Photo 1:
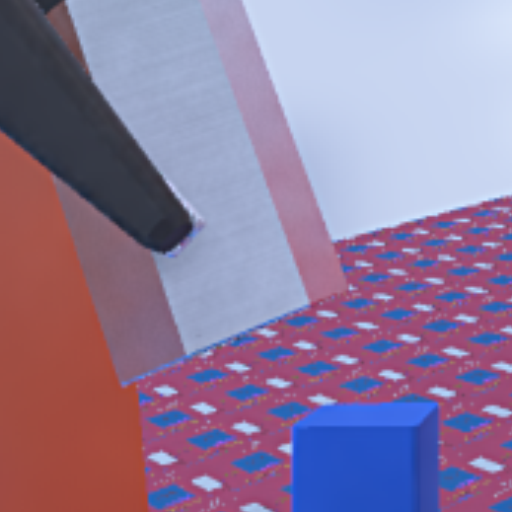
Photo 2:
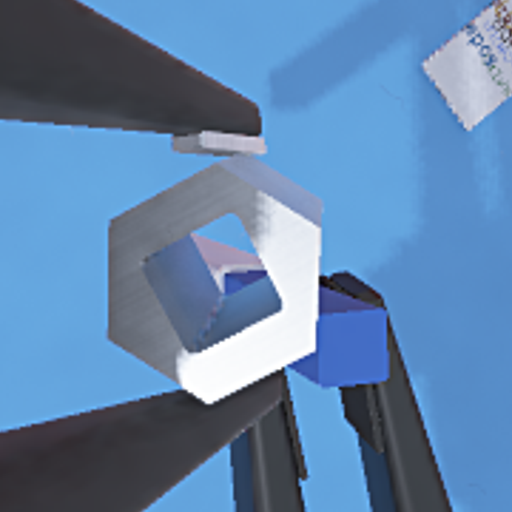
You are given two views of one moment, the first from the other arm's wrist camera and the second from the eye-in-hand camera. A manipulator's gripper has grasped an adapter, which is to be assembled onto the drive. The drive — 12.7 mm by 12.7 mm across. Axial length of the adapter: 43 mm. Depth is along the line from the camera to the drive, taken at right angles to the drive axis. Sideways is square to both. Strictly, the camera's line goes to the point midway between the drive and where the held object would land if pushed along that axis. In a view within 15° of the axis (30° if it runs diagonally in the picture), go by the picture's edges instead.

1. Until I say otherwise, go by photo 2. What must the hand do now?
Tilt the adapter's rear end 9 degrees up in the image and 19 degrees away from the camera, pivoting on its leading end. Turn it 26 degrees clockwise, as seen from its rear end. Shift the adapter 0.009 m down in the image and 0.027 m away from the camera. Then slide it straight on.
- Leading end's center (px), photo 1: (240, 337)
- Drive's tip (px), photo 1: (368, 414)
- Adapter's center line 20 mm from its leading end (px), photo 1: (185, 182)
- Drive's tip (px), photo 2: (352, 348)
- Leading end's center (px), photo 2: (241, 242)
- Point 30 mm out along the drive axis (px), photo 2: (433, 387)
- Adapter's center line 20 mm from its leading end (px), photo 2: (229, 259)
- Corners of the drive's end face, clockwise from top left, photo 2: (316, 315), (386, 308), (388, 380), (319, 388)
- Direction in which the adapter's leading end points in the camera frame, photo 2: [0.09, -0.15, 0.98]
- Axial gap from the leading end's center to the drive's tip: 0.005 m
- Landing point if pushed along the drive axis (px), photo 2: (231, 239)
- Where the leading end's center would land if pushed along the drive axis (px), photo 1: (239, 384)
